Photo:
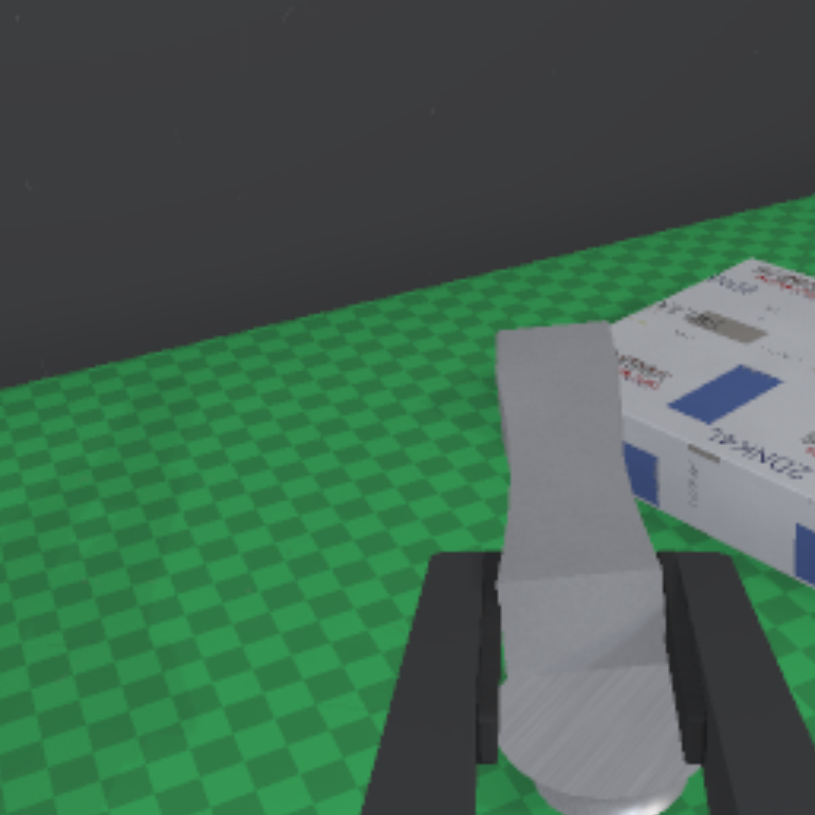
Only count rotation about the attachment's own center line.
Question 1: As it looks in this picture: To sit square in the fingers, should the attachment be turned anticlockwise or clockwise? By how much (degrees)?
clockwise, 5 degrees
